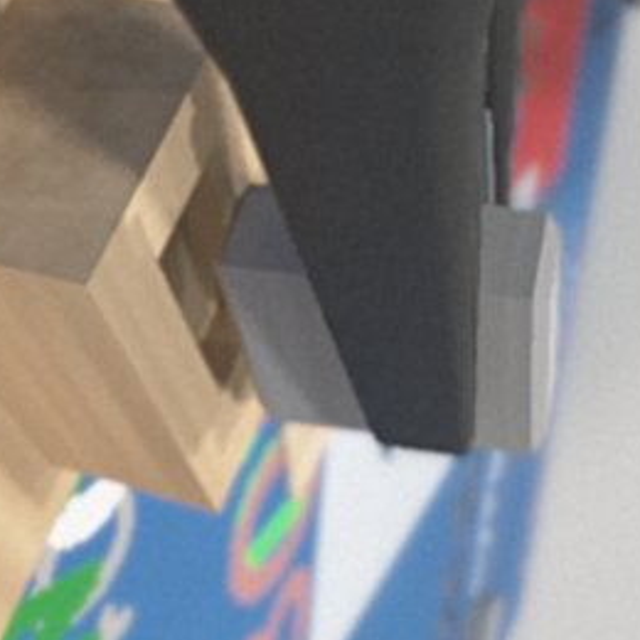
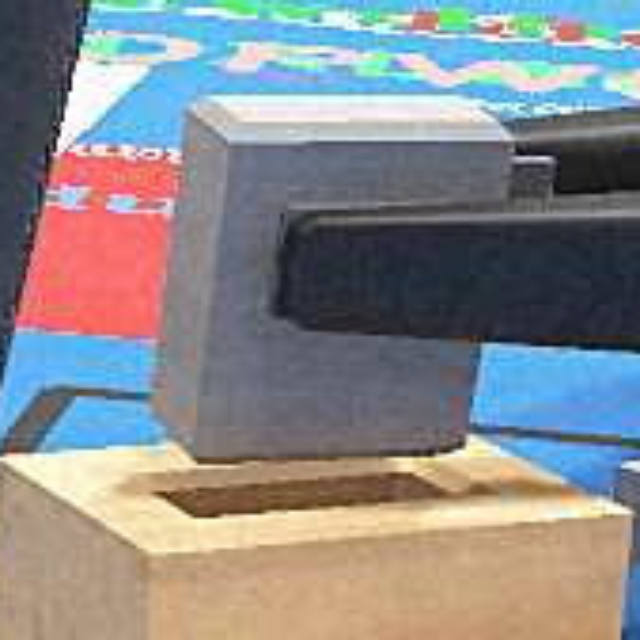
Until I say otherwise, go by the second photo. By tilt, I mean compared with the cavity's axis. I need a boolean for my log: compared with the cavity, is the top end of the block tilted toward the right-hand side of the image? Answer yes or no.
yes
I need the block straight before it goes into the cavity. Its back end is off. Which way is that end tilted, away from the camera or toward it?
Toward the camera.
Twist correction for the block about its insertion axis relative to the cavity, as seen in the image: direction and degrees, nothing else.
counterclockwise 5°
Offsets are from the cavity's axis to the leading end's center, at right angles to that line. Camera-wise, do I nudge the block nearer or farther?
nearer
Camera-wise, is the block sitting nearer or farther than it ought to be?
farther
